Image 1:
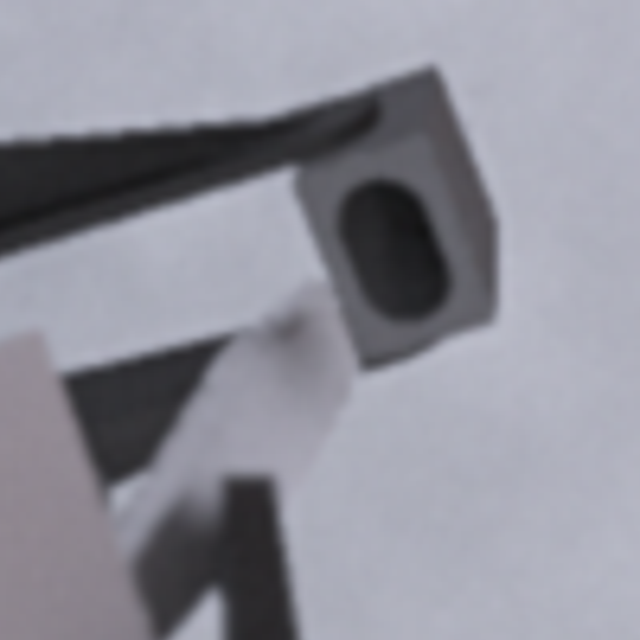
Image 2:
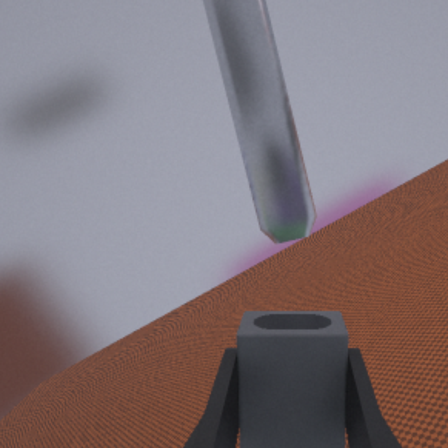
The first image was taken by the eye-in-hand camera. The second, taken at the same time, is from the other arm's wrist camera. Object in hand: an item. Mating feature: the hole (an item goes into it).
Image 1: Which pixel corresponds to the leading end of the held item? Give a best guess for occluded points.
(327, 331)

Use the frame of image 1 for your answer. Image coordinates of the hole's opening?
(393, 251)

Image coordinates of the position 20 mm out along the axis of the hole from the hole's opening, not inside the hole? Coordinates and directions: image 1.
(383, 308)

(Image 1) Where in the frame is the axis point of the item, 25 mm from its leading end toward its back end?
(306, 360)

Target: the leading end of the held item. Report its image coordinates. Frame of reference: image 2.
(292, 240)

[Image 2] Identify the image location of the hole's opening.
(292, 321)

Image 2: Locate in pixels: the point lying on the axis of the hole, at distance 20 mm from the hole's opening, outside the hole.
(292, 243)

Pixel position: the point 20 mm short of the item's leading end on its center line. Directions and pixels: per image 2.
(271, 153)

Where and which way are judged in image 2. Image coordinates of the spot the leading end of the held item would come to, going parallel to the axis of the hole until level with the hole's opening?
(292, 330)

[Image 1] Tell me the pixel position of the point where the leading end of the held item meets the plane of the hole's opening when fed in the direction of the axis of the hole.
(343, 267)

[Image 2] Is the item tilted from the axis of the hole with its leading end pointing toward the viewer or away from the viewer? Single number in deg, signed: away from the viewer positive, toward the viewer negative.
-5.9

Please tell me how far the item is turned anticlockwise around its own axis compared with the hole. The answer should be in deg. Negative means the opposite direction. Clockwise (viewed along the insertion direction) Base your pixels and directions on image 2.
+0.7

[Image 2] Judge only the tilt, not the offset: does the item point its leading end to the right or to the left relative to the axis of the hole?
Right

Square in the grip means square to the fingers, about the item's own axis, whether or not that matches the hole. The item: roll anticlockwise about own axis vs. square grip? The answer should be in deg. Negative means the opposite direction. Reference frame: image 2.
+19.8

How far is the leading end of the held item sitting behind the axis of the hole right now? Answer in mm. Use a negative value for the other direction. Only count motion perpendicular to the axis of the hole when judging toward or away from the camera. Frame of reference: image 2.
-6.8
